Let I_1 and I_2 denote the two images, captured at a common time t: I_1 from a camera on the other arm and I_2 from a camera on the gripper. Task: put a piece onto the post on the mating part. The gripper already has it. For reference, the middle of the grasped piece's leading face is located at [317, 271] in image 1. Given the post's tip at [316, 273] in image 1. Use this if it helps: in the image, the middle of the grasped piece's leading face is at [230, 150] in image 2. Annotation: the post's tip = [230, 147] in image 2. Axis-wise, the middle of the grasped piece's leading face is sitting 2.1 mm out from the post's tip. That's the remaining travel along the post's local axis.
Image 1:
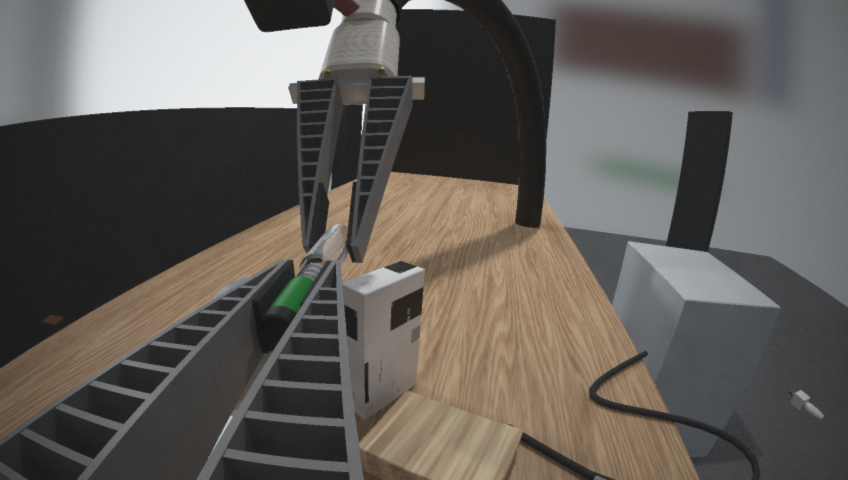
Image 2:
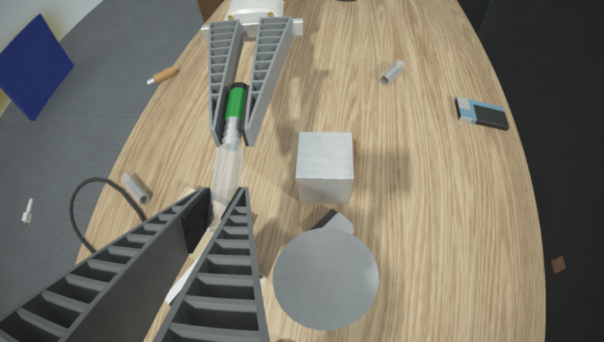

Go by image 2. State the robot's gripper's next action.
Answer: It's lined up and straight, so guide it straight on.
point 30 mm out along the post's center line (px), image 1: [331, 249]
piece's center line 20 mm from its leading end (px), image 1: [328, 255]
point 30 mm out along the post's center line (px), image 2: [224, 196]
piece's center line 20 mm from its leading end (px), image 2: [226, 182]
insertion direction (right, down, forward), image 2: [-0.02, -0.88, 0.48]
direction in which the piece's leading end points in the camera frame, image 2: [-0.02, -0.88, 0.48]
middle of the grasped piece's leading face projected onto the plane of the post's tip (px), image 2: [230, 147]
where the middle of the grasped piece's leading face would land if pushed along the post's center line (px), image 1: [316, 273]
